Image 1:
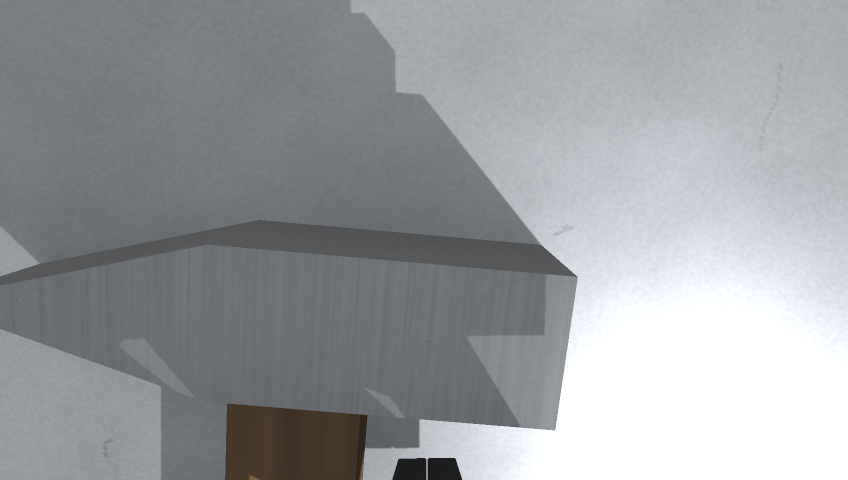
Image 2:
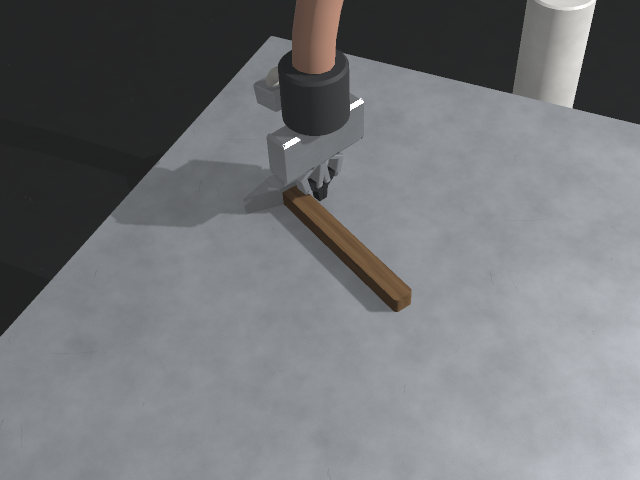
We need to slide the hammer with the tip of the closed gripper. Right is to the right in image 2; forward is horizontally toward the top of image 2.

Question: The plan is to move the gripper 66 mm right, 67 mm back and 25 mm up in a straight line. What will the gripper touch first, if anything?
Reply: Nothing
